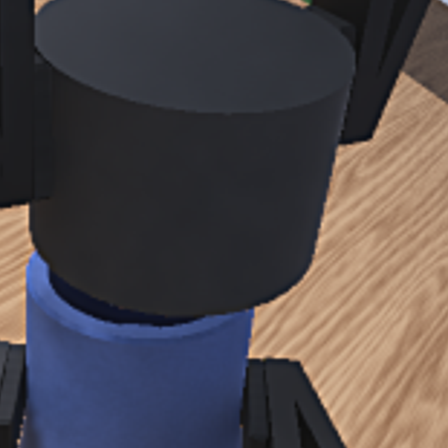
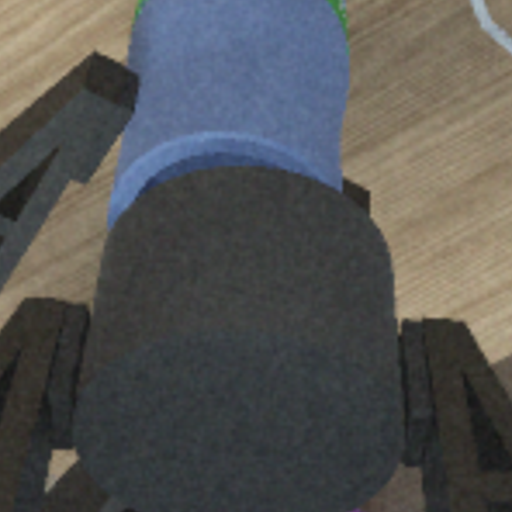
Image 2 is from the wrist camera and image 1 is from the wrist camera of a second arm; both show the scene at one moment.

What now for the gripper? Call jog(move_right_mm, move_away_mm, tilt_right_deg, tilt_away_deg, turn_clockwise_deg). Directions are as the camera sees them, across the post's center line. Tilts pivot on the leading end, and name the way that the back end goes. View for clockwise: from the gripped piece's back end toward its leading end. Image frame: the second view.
jog(-3.1, -1.5, 0, -3, 0)
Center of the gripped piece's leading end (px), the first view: (172, 229)
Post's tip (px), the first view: (142, 270)
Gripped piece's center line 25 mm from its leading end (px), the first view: (193, 41)
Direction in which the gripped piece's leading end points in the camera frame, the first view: [-0.10, 0.79, 0.60]
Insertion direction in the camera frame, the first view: [-0.07, 0.82, 0.57]
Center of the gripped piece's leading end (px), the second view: (247, 275)
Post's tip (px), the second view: (225, 231)
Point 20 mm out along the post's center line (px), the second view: (217, 343)
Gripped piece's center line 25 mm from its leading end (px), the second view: (238, 438)
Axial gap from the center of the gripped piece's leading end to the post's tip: 6.5 mm
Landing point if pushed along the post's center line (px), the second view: (249, 241)
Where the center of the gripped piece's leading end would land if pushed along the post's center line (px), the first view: (169, 272)
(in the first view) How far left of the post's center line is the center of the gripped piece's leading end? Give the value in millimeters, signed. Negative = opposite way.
-3.4
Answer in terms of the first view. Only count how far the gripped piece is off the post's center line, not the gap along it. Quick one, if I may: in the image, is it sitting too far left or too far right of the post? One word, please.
right
